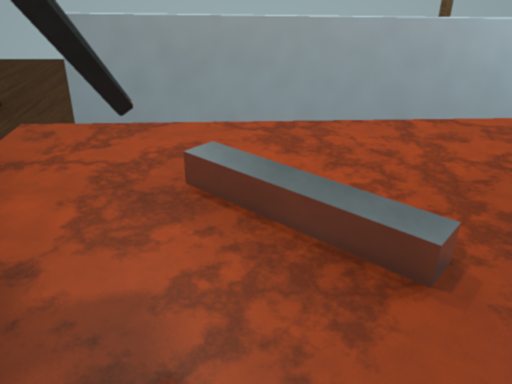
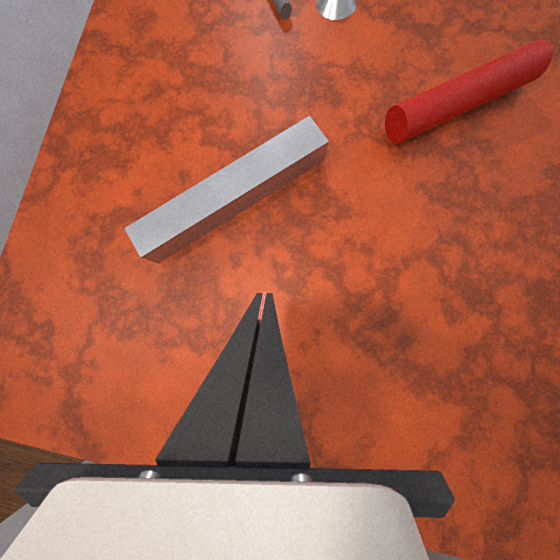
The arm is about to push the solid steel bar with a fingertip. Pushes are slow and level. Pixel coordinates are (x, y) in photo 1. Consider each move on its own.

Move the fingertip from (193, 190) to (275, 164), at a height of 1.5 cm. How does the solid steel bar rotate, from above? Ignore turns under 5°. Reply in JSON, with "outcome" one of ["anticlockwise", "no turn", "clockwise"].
{"outcome": "clockwise"}

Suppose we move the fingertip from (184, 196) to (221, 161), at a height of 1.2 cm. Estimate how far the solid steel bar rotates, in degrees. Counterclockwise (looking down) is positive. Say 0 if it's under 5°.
-16

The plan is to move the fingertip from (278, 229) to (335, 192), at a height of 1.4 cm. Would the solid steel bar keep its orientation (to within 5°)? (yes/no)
no
